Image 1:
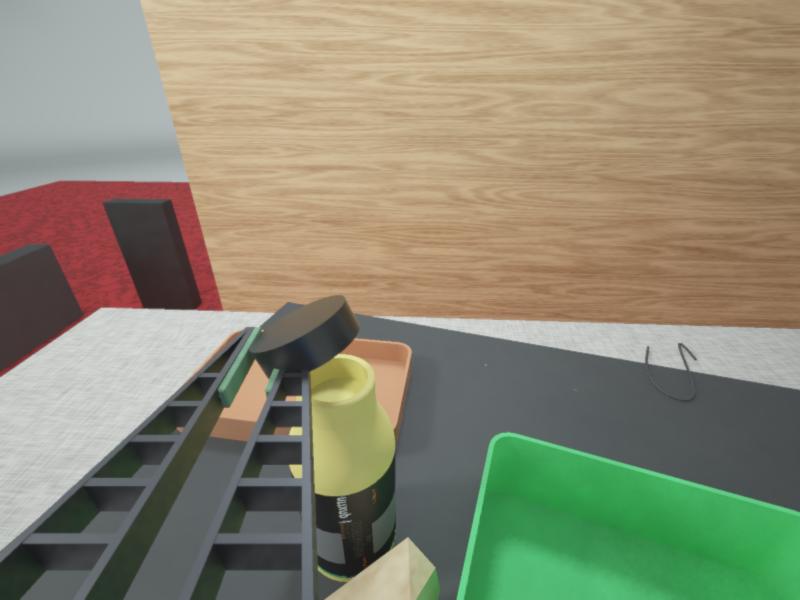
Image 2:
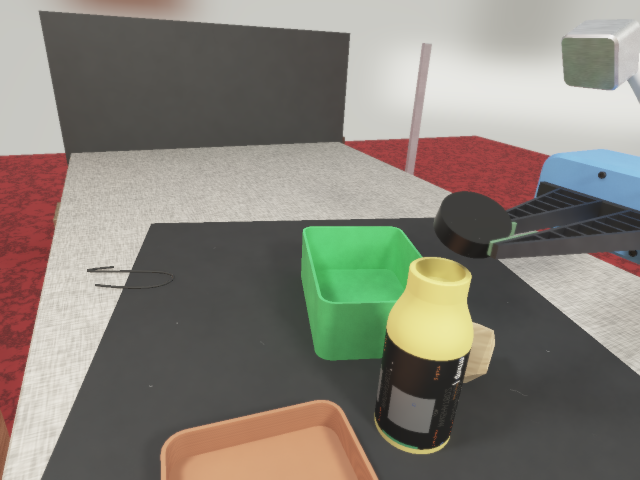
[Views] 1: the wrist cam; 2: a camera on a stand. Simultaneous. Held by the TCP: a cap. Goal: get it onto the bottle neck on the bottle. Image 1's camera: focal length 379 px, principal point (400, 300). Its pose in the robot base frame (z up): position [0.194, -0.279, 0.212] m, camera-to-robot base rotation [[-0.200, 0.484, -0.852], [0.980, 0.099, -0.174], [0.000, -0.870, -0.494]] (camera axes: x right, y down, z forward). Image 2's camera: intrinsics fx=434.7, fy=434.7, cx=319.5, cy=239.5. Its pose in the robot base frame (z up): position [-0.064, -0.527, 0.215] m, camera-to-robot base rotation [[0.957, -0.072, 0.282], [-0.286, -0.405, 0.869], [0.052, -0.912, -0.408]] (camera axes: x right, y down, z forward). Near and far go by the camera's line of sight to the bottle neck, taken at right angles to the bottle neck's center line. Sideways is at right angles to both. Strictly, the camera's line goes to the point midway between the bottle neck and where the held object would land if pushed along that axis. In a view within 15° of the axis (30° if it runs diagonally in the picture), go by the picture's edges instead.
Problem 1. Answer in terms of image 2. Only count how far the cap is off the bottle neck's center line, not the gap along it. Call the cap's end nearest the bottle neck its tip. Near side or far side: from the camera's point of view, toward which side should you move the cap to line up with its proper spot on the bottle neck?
Near side
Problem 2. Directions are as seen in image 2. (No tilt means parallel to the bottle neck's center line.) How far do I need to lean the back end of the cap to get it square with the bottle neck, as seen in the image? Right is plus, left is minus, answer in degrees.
-12°
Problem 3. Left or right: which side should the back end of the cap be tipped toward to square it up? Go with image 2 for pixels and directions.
Left
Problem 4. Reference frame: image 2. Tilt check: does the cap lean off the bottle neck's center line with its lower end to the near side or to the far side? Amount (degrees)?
23 deg to the far side
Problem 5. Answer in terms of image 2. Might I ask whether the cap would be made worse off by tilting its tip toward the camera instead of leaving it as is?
No
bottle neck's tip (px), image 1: (335, 378)
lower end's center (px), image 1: (314, 349)
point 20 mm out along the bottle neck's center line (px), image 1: (331, 341)
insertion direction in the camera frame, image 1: [0.00, 0.87, 0.49]
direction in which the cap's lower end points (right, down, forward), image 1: [0.41, 0.86, 0.31]
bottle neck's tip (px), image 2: (440, 269)
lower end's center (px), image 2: (467, 231)
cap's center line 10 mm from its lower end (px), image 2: (474, 219)
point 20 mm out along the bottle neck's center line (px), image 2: (446, 238)
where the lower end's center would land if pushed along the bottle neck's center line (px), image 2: (459, 269)
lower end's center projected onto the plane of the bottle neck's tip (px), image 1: (320, 396)
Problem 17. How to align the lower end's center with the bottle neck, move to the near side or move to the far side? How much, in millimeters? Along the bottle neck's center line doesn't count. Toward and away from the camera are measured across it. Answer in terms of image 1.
9.8 mm to the far side
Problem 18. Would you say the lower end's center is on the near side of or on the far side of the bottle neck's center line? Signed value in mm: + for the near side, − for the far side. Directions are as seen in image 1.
9.8
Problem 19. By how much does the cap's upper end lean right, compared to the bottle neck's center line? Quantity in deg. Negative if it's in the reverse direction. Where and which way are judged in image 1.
-21
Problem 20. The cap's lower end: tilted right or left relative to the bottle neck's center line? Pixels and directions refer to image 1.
right
